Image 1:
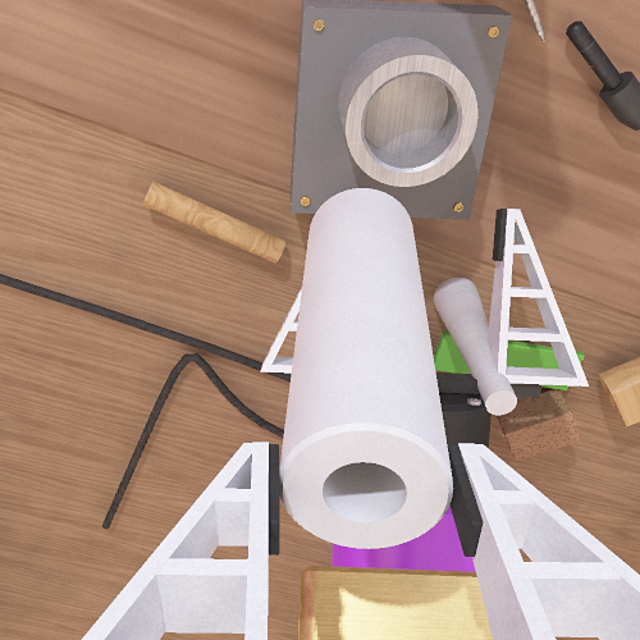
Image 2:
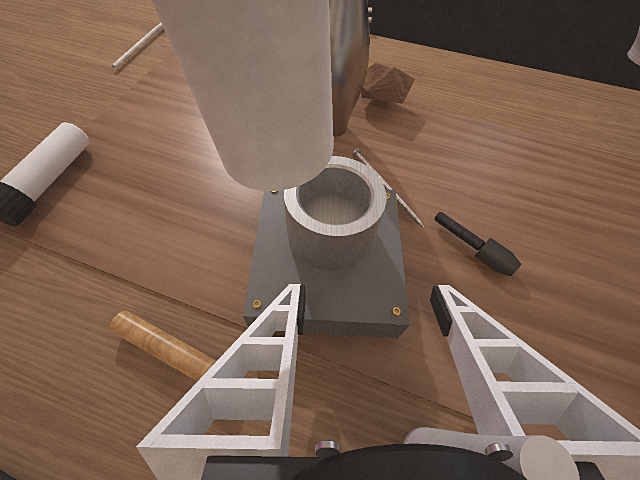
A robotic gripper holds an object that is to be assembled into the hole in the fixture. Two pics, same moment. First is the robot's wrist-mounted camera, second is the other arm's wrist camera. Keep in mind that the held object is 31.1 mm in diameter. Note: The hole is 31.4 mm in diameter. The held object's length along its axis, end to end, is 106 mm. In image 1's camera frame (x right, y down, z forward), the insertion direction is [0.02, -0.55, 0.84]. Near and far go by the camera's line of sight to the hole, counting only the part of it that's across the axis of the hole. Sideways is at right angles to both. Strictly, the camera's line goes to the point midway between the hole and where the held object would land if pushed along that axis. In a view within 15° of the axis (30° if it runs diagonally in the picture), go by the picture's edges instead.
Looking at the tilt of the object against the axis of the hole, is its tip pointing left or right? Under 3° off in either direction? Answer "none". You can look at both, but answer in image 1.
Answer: right
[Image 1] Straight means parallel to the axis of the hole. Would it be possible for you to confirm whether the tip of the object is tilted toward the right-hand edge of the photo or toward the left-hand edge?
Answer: It is tilted toward the right-hand edge.
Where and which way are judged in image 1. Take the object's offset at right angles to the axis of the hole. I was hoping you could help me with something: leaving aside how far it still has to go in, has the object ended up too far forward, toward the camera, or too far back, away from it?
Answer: back
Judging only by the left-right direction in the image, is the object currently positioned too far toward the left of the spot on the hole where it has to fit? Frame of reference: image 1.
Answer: Yes
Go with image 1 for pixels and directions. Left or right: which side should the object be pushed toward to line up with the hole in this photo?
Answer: right
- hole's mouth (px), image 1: (411, 124)
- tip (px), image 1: (360, 237)
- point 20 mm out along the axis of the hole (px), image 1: (421, 143)
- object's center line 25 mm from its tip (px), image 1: (361, 277)
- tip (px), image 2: (277, 147)
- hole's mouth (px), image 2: (335, 192)
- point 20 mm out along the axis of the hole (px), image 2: (339, 158)
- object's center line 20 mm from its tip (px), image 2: (262, 80)
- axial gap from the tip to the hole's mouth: 44 mm
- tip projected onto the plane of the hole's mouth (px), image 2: (285, 233)
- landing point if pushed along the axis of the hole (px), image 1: (347, 184)
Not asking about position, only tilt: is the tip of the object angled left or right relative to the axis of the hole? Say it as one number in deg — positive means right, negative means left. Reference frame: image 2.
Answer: +5
